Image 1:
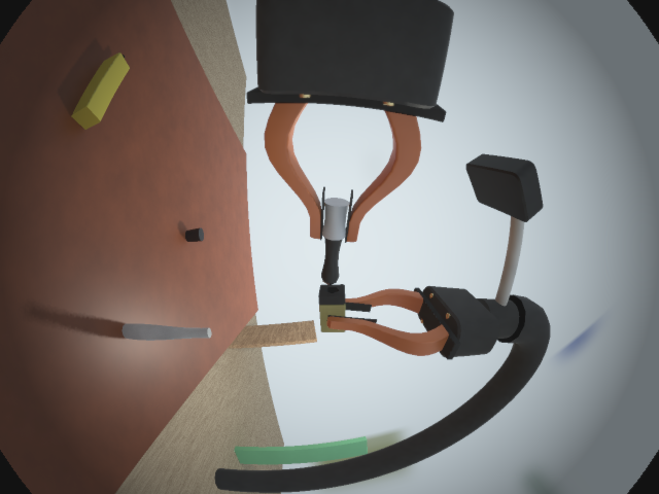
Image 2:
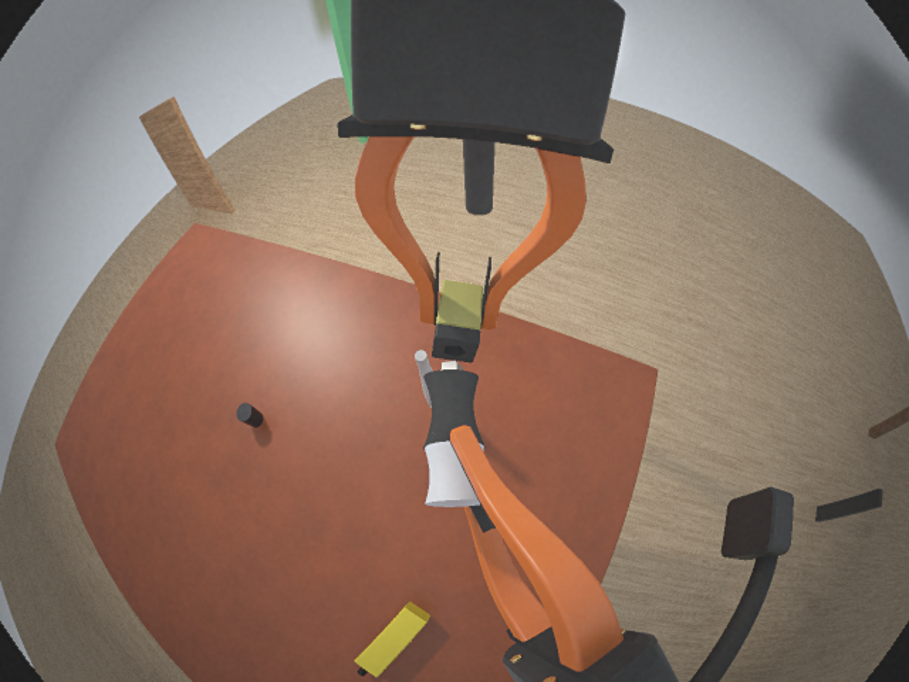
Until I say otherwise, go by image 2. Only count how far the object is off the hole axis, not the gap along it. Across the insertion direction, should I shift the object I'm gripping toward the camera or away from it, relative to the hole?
I should shift it toward the camera.
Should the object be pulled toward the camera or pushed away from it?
pulled
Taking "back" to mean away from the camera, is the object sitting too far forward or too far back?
too far back
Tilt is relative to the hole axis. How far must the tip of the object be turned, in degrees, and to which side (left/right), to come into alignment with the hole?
8 degrees, right
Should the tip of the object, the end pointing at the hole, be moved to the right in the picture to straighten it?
Yes
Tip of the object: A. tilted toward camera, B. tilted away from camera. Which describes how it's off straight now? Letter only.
B
